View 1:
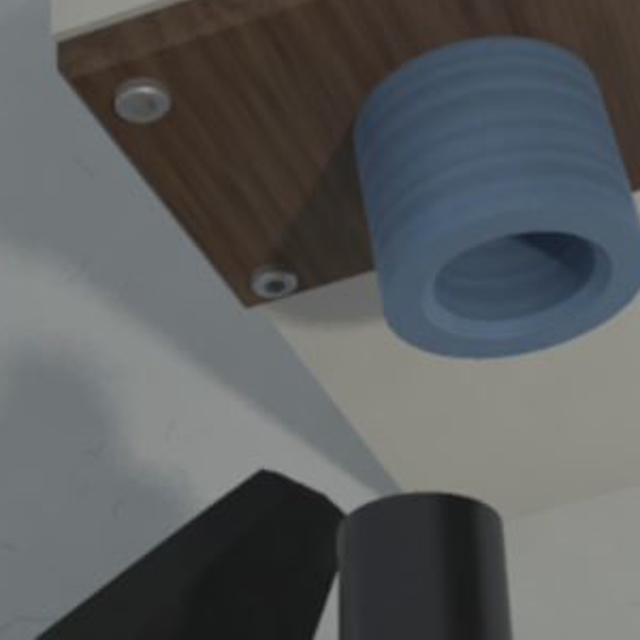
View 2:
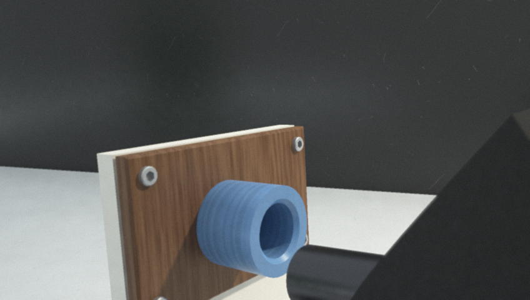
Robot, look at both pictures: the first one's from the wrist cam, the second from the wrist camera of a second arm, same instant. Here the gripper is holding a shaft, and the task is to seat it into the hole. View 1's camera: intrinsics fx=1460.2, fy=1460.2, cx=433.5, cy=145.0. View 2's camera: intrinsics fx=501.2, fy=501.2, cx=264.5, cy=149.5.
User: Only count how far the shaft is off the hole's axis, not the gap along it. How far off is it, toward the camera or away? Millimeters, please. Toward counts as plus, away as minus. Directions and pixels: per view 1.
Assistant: -6 mm
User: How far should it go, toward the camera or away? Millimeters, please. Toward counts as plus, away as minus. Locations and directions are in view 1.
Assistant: +6 mm
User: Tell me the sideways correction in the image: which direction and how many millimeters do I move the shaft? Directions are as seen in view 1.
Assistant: Right, 13 mm
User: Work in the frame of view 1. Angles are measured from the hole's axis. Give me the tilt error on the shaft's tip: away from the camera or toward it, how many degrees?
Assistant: Away from the camera, 4°
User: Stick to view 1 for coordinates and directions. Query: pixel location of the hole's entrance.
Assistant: [517, 287]
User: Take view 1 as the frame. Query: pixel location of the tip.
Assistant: [420, 530]
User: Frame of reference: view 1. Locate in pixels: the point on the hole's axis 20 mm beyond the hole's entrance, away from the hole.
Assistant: [566, 492]
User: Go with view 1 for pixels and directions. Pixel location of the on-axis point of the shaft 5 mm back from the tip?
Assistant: [423, 586]
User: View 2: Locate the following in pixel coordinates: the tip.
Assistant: [307, 276]
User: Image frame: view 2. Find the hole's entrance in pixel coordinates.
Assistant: [280, 231]
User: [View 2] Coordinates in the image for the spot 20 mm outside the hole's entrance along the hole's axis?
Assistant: [346, 243]
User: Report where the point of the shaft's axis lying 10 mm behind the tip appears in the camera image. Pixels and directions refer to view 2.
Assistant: [343, 283]
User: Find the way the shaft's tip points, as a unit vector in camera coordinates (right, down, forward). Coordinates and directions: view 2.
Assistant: [-0.69, 0.03, 0.72]
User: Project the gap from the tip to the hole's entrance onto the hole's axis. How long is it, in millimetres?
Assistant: 18 mm
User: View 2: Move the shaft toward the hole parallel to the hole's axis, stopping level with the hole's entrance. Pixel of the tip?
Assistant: [248, 262]
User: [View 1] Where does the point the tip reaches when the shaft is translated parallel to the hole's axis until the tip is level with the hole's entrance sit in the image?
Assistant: [389, 350]
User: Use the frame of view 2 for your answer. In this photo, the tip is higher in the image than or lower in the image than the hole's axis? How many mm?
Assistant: 9 mm lower
